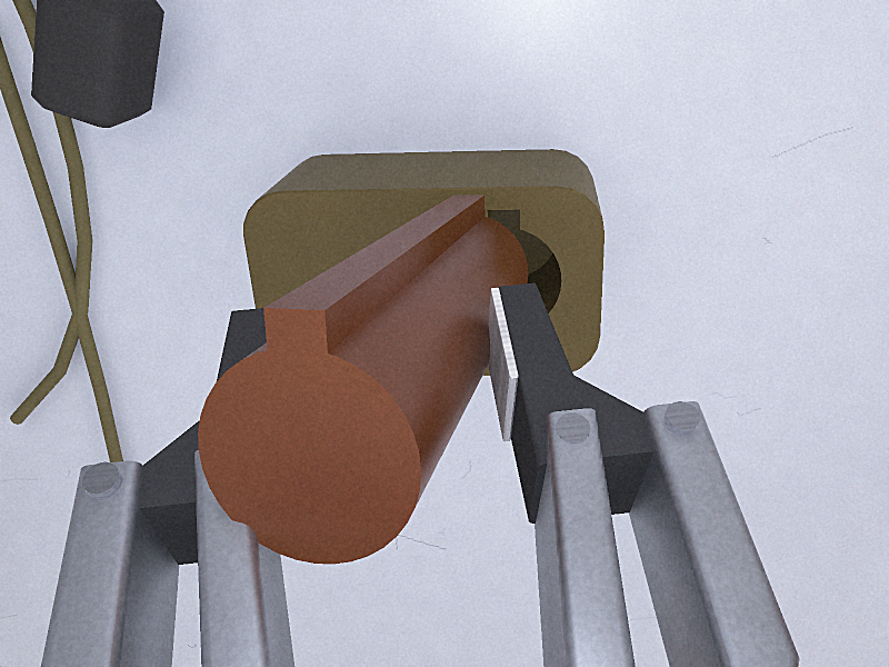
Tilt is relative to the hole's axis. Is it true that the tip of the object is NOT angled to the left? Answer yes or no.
yes

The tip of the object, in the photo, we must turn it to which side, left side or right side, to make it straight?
left

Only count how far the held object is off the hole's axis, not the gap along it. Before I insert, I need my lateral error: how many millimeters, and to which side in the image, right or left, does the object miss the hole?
8.7 mm, left

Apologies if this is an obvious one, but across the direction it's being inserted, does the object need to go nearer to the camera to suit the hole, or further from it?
further

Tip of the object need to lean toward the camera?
Yes
